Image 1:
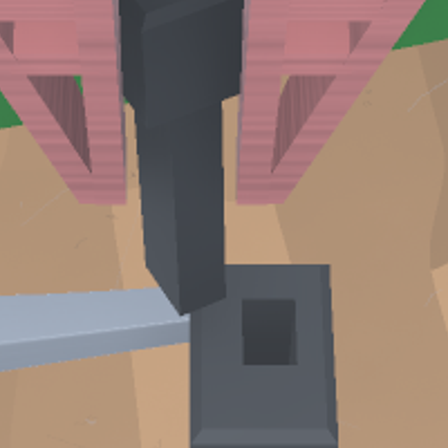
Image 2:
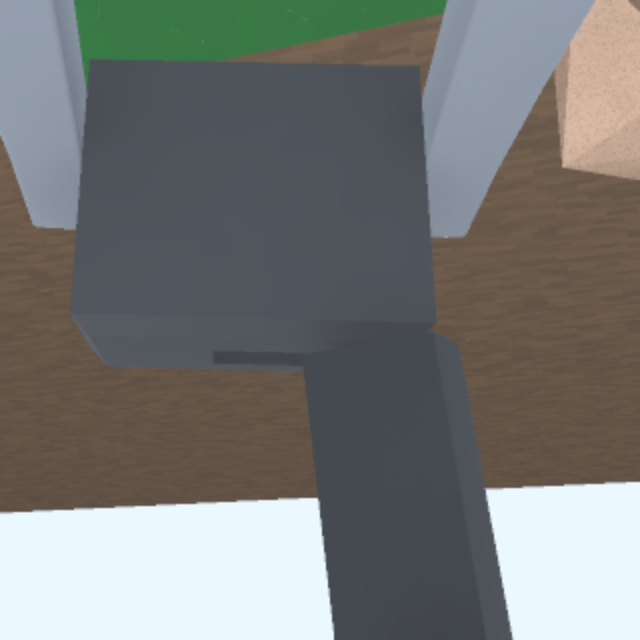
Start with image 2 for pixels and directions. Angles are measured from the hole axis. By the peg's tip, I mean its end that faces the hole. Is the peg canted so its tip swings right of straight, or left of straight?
Left

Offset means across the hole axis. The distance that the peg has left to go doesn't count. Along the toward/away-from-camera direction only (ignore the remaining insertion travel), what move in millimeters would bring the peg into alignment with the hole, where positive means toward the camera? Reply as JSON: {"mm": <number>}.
{"mm": -8.9}

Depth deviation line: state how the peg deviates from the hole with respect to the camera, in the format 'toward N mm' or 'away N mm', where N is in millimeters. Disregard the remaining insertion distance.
toward 8.9 mm

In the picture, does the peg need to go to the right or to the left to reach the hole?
It needs to go to the left.
